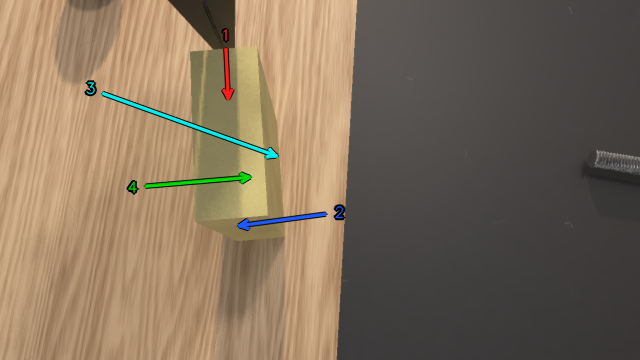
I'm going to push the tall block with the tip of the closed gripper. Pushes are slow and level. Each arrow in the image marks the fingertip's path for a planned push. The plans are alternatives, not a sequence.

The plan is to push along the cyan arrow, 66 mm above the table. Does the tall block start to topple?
Yes.

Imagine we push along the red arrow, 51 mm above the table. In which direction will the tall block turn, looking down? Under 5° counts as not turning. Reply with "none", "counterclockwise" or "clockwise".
none
